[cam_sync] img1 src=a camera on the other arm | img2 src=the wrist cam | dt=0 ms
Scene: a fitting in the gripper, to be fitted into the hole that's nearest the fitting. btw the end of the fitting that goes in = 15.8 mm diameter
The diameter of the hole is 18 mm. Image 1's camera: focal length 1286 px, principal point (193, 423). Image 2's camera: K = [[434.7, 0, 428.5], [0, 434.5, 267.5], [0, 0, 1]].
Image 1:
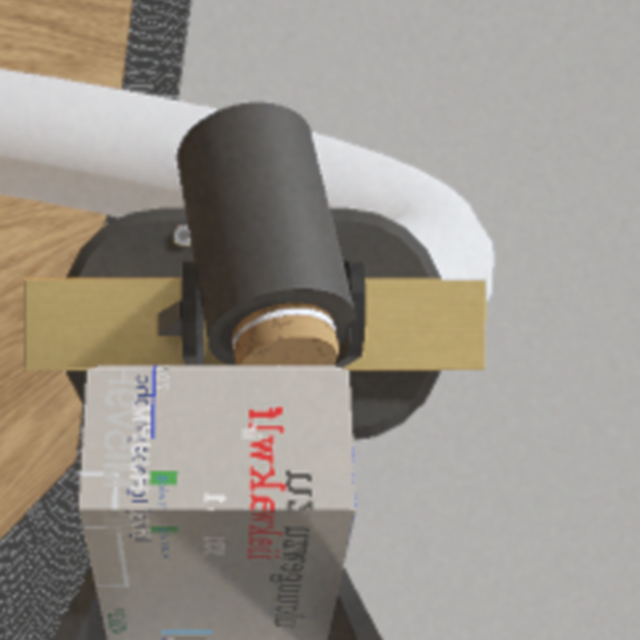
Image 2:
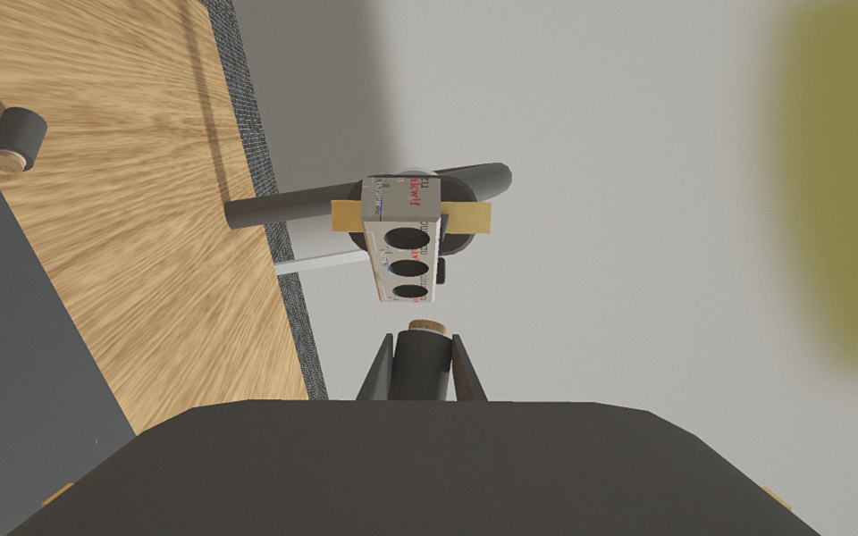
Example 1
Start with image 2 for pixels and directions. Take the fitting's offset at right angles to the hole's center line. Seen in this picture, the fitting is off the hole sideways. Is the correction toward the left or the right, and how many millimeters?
Toward the left, 9 mm

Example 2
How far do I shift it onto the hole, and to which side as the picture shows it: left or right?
9 mm to the left

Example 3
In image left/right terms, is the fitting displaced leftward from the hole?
No

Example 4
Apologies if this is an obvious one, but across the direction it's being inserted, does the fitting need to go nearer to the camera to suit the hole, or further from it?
further

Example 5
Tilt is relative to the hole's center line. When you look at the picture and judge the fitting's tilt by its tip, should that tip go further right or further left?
The tip should go further left.

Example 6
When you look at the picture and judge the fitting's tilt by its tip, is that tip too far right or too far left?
The tip is too far right.
